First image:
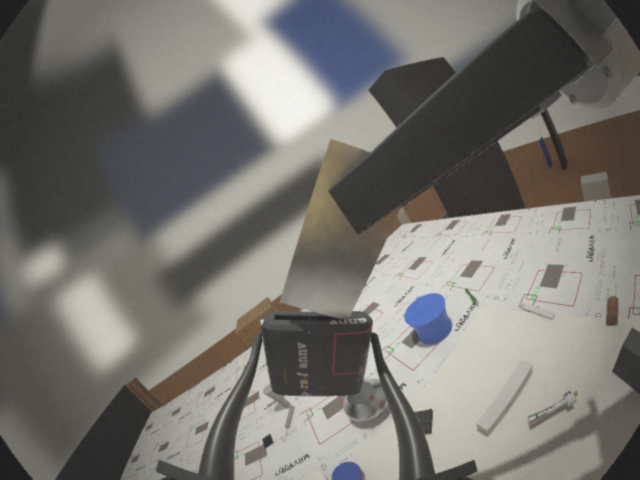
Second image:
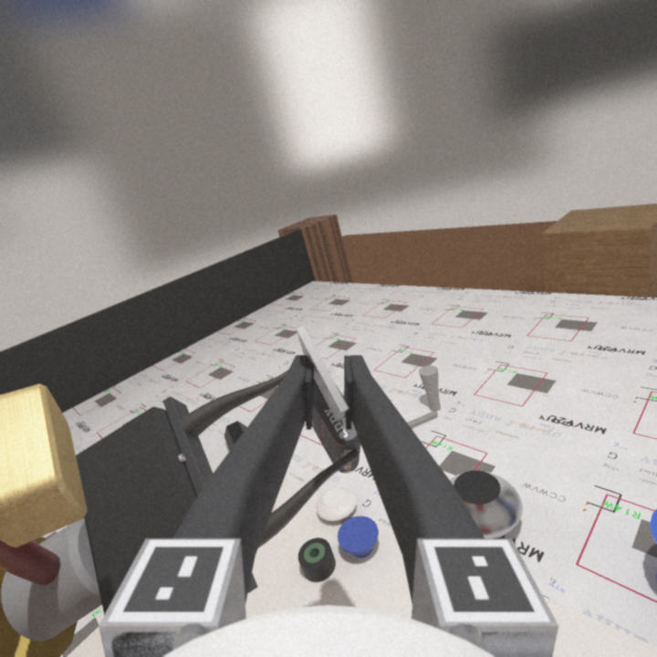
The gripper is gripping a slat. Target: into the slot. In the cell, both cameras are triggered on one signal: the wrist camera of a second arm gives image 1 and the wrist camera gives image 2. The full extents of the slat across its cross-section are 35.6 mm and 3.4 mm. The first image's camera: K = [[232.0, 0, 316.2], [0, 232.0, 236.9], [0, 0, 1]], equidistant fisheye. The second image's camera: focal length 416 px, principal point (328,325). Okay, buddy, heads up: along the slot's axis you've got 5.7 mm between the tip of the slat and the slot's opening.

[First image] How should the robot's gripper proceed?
Swing the slat's rear end 17 degrees left and 9 degrees away from the camera, pivoting on its tip. Move the slat 2 mm left and 2 mm away from the camera. Then slide it straight in.

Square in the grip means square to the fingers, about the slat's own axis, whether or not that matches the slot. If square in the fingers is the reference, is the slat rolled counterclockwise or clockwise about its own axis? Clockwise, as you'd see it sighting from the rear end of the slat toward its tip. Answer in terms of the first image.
Counterclockwise
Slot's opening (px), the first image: (310,317)
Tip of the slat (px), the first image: (314,310)
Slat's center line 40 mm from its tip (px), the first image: (341,240)
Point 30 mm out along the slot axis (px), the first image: (309,264)
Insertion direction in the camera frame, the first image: [0.00, 0.97, 0.24]
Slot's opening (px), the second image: (325,391)
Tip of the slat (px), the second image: (324,391)
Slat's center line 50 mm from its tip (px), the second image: (322,378)
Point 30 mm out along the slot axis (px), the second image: (323,365)
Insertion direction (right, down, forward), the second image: [0.03, 0.57, 0.82]
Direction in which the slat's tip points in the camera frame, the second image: [0.00, 0.26, 0.97]
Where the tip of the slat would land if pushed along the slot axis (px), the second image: (324,395)
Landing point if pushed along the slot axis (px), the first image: (314,319)
